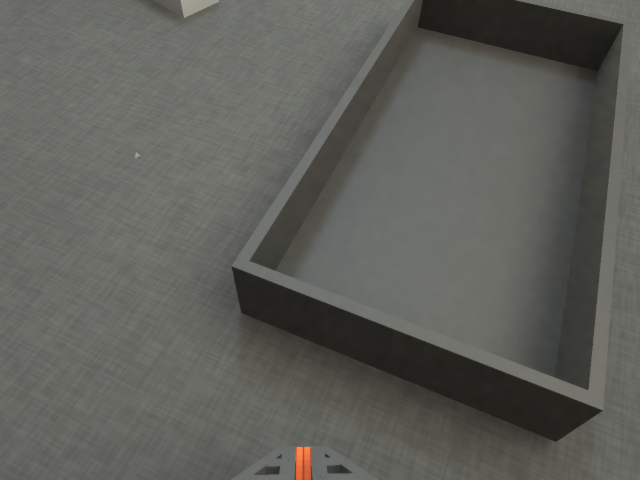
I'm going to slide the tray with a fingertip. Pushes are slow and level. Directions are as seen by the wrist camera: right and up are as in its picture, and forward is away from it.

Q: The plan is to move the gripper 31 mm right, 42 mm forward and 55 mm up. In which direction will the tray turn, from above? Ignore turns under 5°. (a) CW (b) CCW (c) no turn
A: c

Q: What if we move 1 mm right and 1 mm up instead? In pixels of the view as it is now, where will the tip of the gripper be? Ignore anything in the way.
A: [309, 455]
